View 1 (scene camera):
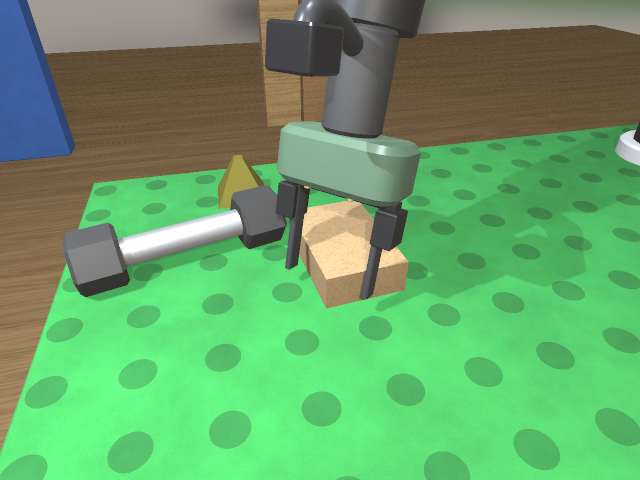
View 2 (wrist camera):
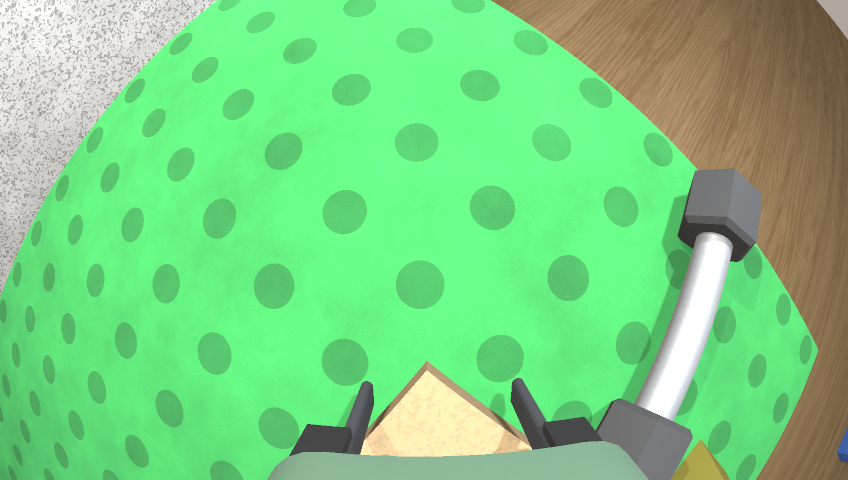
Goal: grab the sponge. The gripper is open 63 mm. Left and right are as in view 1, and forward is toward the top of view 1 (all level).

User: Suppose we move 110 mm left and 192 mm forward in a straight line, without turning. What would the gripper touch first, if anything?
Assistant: The sponge
